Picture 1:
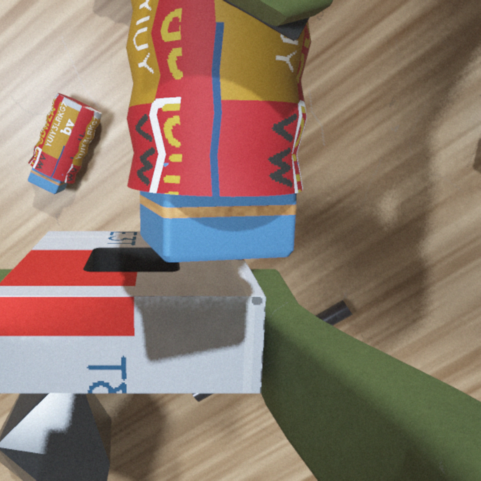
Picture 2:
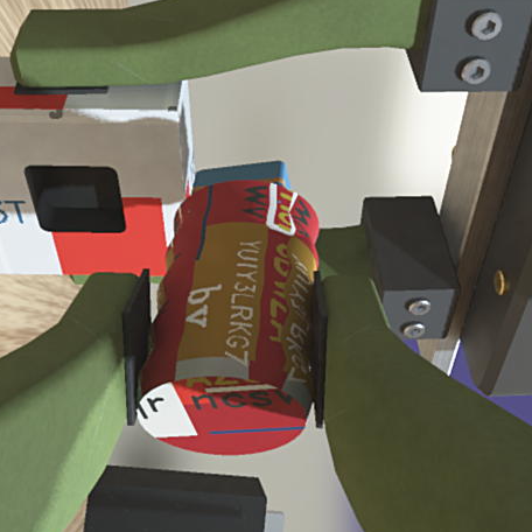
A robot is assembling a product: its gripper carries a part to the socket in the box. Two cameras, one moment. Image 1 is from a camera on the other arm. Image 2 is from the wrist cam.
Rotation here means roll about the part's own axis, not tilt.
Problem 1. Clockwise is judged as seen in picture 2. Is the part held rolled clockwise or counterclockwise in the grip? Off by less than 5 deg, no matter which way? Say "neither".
Counterclockwise
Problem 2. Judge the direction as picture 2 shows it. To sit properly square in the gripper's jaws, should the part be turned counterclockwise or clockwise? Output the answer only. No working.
Clockwise
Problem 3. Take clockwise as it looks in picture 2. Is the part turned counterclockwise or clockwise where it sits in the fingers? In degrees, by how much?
12.4 deg counterclockwise
